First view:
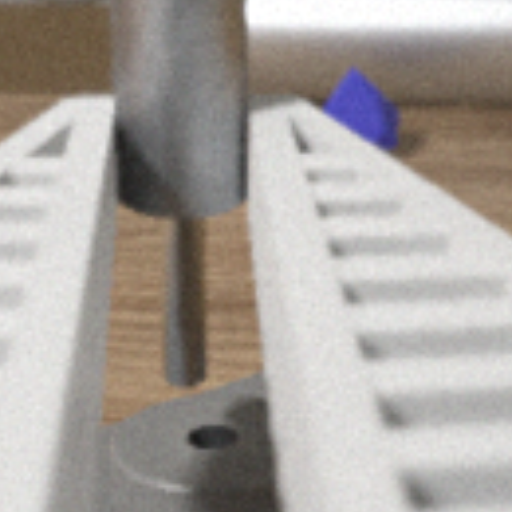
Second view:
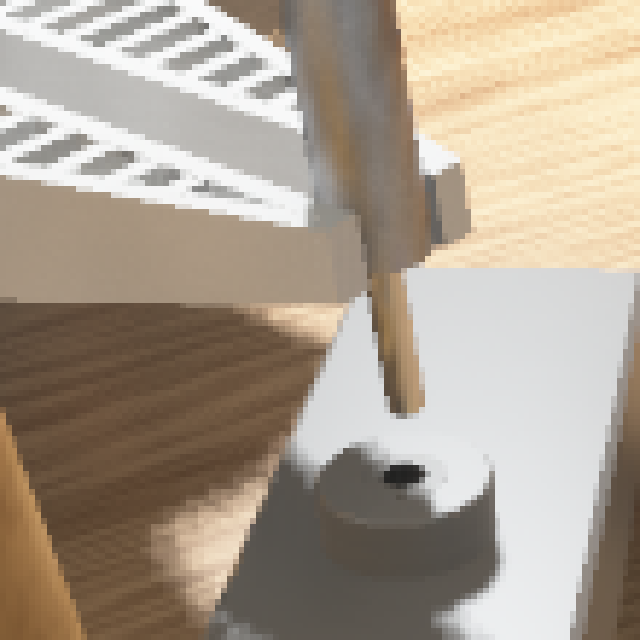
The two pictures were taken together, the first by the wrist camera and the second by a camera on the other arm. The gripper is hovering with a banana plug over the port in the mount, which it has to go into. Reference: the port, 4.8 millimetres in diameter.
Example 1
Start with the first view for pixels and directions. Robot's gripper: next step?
Tilt the banana plug's upper end 4 deg farther from the camera, pivoting on its tip. Move the banana plug 2 mm right and 1 mm farther from the camera. Then push it straight in.

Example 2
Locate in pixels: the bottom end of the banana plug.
[184, 380]

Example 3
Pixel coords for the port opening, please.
[212, 437]

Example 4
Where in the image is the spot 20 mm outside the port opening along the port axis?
[202, 231]

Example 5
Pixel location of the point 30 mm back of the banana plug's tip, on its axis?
[180, 54]

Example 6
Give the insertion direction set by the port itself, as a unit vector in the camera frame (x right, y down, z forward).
[0.05, 0.98, 0.18]

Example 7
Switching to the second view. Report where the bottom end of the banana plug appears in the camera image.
[407, 411]

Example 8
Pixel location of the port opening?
[404, 475]

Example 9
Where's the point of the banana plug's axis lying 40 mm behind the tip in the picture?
[344, 45]

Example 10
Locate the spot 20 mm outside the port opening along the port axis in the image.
[389, 304]

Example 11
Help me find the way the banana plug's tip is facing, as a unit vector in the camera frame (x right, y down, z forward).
[0.11, 0.89, 0.44]

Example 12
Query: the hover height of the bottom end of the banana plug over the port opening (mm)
6 mm

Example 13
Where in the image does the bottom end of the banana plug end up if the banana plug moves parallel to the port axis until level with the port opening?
[412, 464]

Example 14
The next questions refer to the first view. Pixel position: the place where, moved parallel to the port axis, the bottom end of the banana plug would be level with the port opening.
[188, 443]
